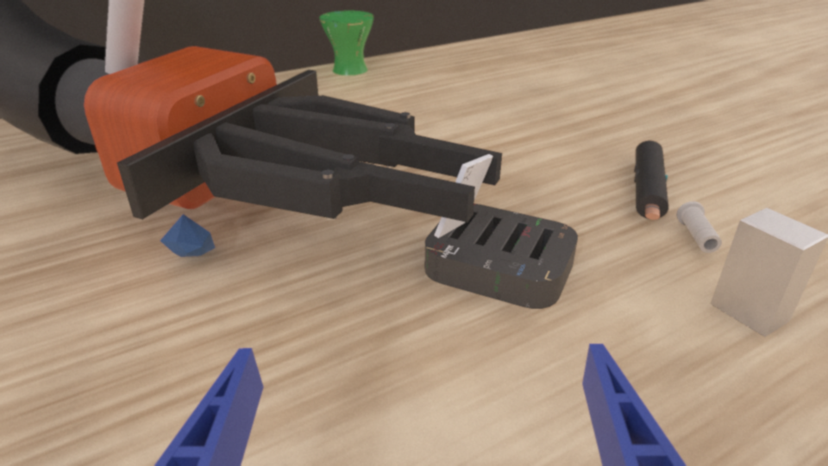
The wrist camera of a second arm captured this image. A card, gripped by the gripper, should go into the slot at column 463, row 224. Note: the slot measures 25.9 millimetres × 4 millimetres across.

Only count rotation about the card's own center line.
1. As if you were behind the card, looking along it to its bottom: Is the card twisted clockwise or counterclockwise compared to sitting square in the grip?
clockwise
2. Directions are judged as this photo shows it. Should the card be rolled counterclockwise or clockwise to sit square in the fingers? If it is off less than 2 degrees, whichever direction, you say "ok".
counterclockwise
